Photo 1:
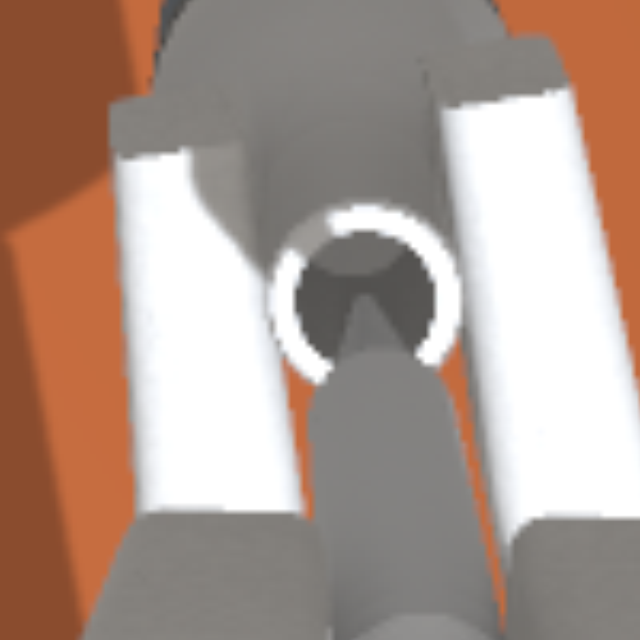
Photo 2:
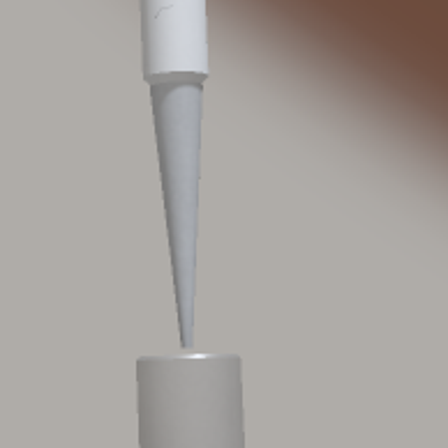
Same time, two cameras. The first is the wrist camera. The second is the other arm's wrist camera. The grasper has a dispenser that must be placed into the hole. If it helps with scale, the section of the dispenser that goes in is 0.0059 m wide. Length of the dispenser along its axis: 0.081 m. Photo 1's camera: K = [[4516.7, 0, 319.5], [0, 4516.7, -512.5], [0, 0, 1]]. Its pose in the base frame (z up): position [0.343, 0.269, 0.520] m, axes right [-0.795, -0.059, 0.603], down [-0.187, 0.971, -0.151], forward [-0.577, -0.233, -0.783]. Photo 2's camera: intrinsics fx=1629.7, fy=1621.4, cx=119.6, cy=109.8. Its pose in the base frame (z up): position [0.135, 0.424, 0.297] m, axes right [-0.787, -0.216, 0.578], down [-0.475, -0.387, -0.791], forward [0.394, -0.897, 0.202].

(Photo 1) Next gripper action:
It's lined up and straight, so slide it straight in.
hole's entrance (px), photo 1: (365, 301)
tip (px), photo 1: (364, 304)
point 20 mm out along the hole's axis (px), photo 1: (376, 376)
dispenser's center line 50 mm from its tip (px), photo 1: (395, 519)
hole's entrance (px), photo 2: (188, 355)
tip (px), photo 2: (187, 348)
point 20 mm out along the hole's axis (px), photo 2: (180, 172)
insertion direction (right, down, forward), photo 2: [0.04, 0.99, -0.16]
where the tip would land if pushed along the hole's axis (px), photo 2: (187, 355)
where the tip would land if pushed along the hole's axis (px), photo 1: (364, 302)

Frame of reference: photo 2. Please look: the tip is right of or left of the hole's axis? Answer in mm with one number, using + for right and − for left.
-0.1

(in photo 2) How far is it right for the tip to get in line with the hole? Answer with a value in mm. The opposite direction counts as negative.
0.1
